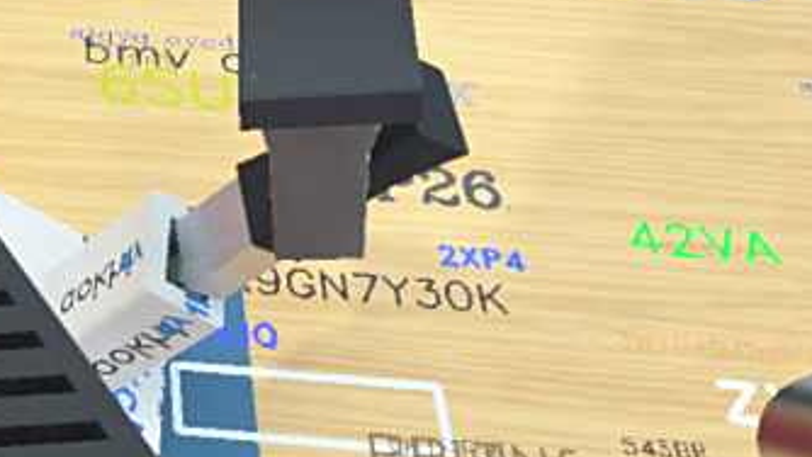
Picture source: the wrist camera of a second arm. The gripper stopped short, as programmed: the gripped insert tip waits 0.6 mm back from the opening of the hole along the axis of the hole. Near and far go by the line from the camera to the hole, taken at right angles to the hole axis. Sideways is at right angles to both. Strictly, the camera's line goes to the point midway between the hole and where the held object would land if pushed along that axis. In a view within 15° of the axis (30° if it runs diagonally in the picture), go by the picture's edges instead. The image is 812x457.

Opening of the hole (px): [188, 256]
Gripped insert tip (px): [196, 261]
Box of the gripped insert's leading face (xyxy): [175, 224, 218, 300]
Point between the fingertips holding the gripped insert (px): [315, 186]
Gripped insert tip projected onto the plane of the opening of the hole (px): [194, 263]
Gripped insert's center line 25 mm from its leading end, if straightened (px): [288, 200]
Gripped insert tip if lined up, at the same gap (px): [190, 255]
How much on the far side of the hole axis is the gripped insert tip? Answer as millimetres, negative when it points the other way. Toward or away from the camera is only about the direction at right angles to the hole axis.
+0.4
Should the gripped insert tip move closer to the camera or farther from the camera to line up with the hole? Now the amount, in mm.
0.4 mm closer
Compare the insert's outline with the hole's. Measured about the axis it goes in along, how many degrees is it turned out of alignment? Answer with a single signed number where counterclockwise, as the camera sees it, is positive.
+12 degrees
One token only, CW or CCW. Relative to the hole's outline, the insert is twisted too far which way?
CCW
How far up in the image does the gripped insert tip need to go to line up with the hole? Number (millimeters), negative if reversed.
+1.7
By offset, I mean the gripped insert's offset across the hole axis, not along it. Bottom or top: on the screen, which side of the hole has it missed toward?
bottom
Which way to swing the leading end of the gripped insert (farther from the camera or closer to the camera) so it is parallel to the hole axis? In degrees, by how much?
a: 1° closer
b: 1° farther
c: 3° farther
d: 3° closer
c
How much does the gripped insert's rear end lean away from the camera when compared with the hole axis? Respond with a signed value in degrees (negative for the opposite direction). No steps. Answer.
+3
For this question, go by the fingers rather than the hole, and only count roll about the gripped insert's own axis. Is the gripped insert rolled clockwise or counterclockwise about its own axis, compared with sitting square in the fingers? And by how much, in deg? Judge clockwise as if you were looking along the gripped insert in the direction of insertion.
12° counterclockwise
